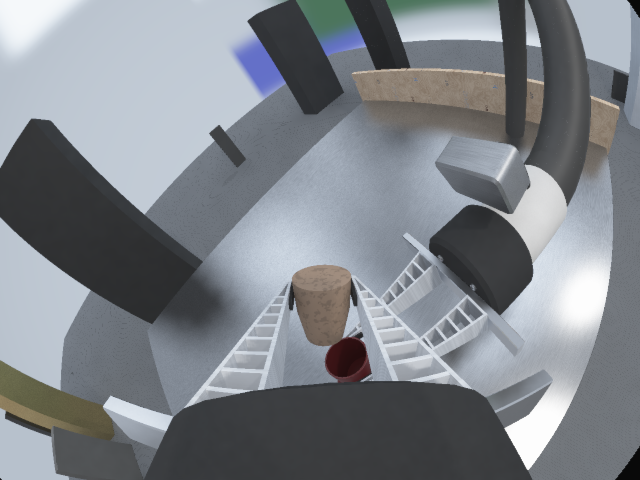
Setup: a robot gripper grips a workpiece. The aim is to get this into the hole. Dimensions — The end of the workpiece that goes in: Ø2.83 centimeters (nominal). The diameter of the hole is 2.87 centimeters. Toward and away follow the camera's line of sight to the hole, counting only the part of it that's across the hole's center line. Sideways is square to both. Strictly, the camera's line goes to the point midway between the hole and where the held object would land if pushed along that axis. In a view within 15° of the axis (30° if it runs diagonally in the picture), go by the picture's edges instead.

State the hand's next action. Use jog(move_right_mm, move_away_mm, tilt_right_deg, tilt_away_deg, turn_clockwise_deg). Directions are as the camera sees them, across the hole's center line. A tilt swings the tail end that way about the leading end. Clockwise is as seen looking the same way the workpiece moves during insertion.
jog(-2.1, -1.5, -32, -2, 0)
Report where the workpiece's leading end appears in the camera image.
(324, 334)
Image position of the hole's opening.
(345, 357)
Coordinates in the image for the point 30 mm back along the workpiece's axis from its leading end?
(322, 289)
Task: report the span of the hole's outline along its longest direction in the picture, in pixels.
43 px
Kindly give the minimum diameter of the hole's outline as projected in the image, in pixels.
35 px
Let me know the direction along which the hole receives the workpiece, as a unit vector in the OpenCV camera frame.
[0.50, 0.71, 0.50]
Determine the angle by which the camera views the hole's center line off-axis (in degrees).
32 degrees
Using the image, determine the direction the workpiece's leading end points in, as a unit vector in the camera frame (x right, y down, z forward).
[0.08, 0.96, 0.26]
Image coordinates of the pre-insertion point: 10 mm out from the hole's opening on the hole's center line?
(339, 351)
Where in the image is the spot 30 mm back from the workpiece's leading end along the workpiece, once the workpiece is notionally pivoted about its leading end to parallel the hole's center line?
(296, 307)
